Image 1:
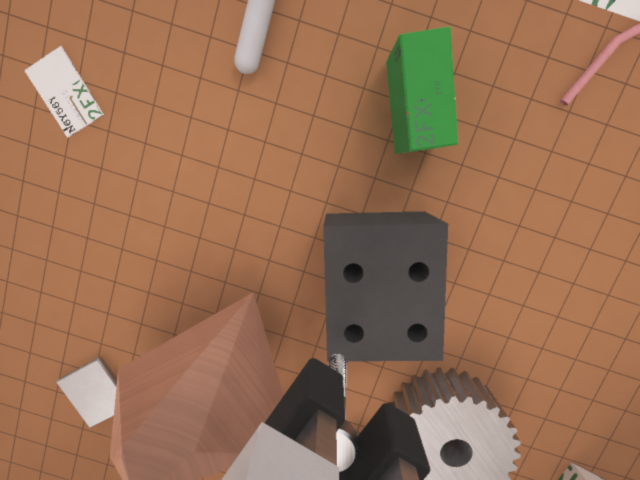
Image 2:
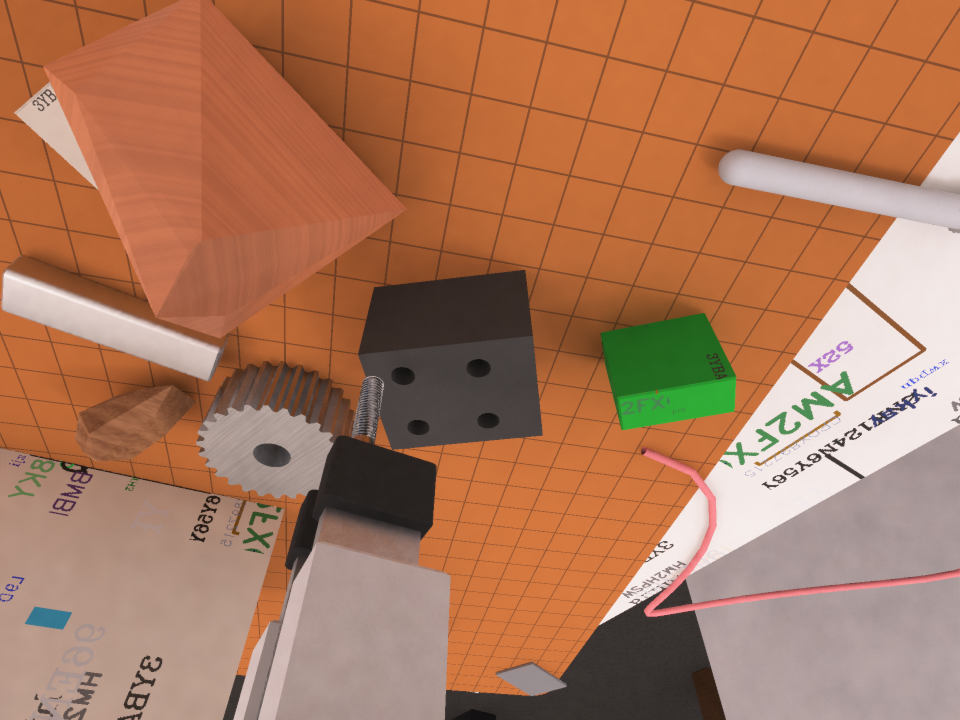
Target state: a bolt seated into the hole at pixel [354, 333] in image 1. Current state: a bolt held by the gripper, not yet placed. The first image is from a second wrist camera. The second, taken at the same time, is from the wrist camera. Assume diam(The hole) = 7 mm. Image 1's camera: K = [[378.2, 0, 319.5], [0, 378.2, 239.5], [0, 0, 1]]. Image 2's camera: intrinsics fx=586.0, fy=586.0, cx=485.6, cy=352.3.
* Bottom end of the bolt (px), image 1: (337, 361)
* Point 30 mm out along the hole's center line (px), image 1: (359, 381)
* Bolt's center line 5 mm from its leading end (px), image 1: (337, 369)
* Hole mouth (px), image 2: (402, 376)
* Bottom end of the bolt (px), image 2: (373, 383)
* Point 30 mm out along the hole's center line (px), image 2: (391, 457)
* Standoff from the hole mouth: 8 mm
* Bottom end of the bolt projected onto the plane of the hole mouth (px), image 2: (377, 363)
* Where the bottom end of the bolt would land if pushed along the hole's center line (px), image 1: (337, 349)
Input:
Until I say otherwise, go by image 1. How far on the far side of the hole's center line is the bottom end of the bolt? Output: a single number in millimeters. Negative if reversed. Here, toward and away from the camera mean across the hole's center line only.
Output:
6
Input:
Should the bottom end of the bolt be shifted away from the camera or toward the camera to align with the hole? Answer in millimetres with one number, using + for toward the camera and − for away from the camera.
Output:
6
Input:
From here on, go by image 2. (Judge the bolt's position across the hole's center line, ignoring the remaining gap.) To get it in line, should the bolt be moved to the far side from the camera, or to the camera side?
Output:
To the far side from the camera, 3 mm.
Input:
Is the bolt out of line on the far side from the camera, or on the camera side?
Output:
On the camera side, 3 mm.
